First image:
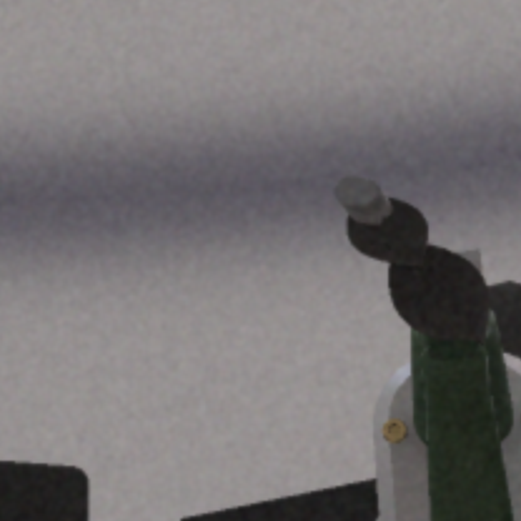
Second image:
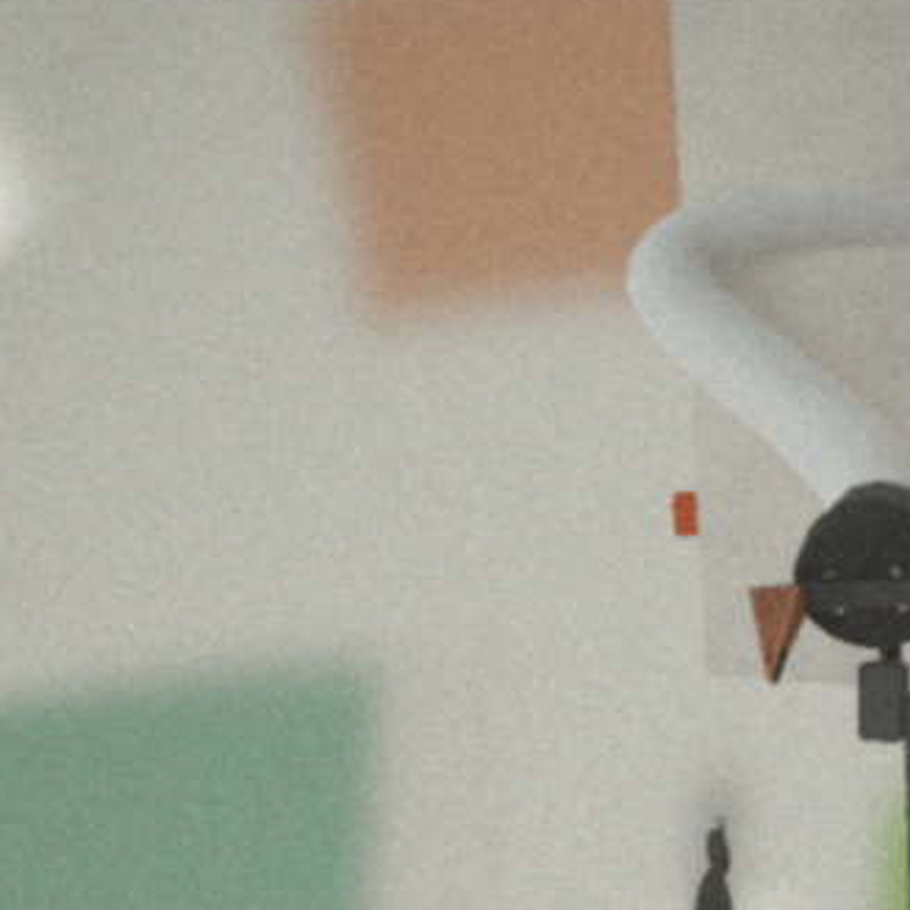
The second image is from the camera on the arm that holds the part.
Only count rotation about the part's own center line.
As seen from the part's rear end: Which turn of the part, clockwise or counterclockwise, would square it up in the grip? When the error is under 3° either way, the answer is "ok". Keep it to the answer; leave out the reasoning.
clockwise

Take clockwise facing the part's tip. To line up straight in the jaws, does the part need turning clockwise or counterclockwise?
counterclockwise

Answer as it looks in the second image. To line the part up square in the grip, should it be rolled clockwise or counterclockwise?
clockwise
